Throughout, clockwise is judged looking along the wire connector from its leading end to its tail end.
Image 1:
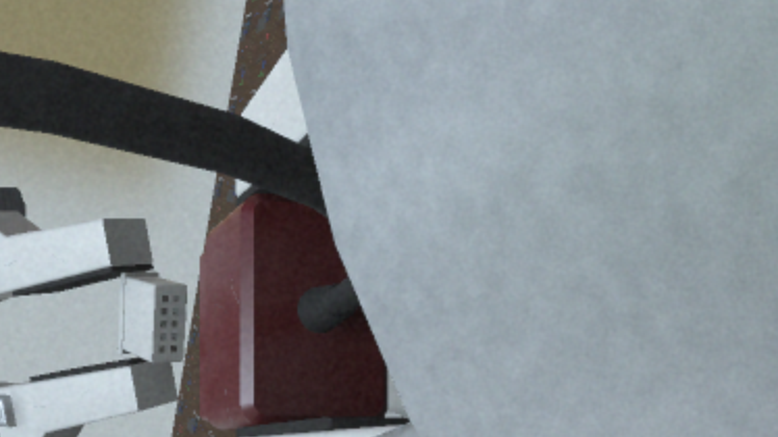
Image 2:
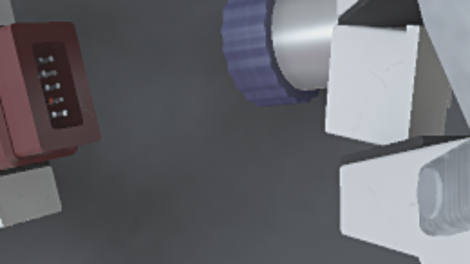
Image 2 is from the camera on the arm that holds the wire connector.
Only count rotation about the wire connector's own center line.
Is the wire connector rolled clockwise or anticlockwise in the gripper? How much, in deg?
Clockwise, 8°
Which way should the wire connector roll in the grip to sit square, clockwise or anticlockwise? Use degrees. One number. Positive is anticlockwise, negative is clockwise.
8
